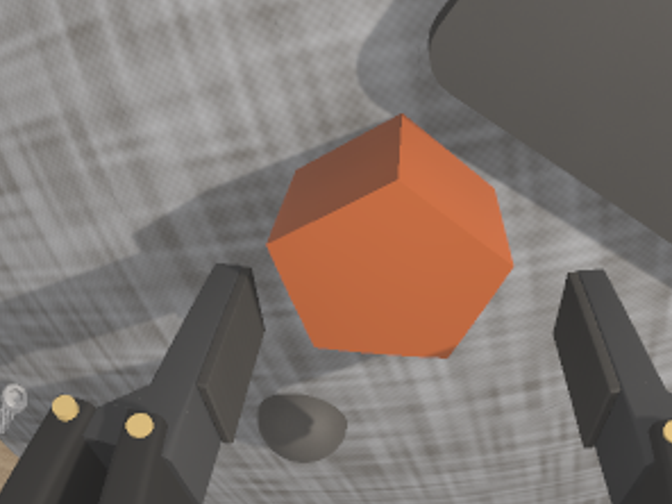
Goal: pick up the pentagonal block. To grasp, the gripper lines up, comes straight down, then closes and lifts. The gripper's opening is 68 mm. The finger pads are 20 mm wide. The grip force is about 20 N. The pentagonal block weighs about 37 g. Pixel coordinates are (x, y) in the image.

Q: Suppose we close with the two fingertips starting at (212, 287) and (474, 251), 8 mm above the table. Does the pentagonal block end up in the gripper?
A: No
